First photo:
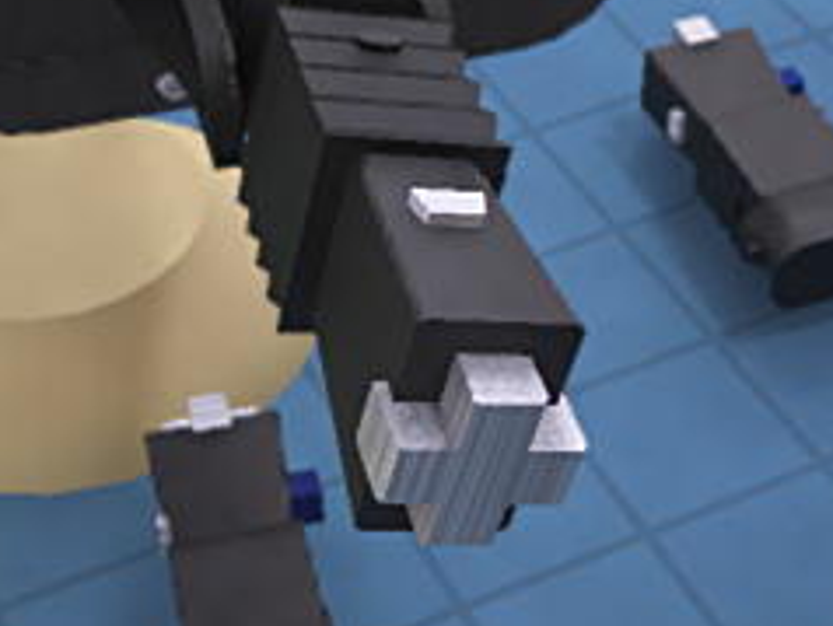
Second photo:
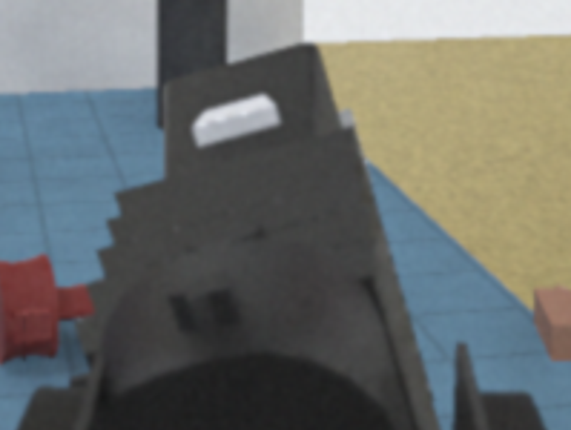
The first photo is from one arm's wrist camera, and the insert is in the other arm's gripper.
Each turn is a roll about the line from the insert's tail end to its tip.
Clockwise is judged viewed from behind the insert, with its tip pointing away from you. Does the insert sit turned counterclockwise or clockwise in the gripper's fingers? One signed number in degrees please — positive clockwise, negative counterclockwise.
-16.7

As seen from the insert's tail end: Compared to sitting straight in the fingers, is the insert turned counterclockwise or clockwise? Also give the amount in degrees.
16.7° counterclockwise

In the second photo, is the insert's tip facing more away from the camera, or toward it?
Away

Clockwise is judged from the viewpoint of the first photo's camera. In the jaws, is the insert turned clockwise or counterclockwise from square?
Clockwise
